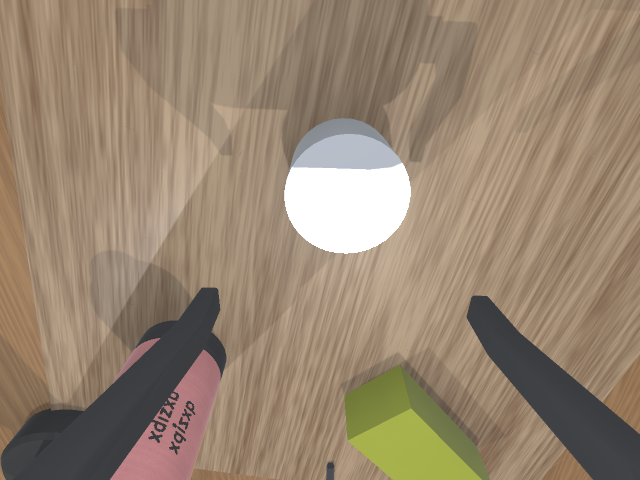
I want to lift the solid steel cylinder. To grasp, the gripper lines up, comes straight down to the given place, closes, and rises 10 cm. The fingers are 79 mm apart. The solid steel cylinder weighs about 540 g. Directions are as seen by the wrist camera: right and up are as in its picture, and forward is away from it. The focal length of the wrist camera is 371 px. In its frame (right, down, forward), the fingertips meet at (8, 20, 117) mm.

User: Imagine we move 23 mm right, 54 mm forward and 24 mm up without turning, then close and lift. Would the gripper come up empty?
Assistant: Yes
